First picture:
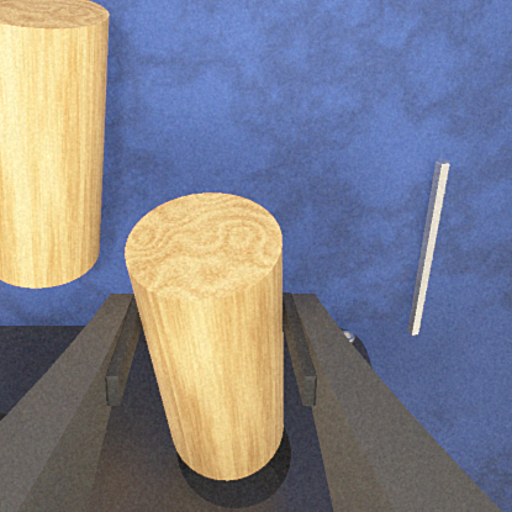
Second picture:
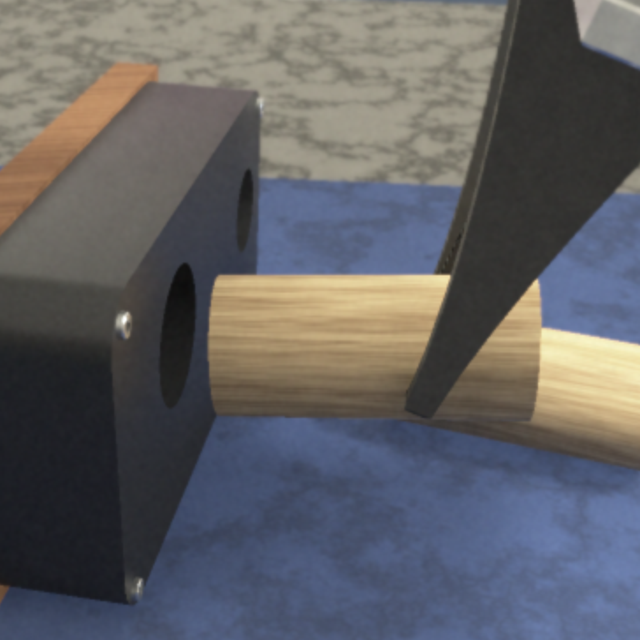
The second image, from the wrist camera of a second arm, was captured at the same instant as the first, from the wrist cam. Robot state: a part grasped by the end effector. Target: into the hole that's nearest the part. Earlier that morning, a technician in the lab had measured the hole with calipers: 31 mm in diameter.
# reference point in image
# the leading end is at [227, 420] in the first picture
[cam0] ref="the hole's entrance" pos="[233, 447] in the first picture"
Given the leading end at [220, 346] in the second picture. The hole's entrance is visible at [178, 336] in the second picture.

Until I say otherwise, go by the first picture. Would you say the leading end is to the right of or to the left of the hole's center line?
left
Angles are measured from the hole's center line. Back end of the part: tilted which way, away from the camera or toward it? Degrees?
Toward the camera, 5°
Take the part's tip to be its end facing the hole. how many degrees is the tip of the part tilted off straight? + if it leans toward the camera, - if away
-5°
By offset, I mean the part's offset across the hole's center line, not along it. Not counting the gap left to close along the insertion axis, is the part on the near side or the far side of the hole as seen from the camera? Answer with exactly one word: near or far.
far
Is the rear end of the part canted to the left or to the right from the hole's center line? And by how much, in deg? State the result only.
left, 4°
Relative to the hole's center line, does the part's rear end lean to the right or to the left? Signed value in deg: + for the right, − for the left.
-4
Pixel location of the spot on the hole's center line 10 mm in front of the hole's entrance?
[234, 425]
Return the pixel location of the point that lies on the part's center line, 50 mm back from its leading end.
[210, 294]
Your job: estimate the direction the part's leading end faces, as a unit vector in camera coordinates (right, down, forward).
[0.08, 0.81, 0.59]
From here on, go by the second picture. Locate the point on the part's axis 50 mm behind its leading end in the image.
[456, 348]
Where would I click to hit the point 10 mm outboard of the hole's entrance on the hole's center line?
[224, 341]
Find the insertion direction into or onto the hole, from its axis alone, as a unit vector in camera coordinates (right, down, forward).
[-0.98, -0.13, 0.14]
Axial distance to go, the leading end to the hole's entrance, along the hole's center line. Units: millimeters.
9 mm
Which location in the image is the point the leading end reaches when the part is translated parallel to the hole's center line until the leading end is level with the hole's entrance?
[181, 341]
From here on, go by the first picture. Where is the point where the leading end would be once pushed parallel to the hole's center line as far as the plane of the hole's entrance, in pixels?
[226, 439]
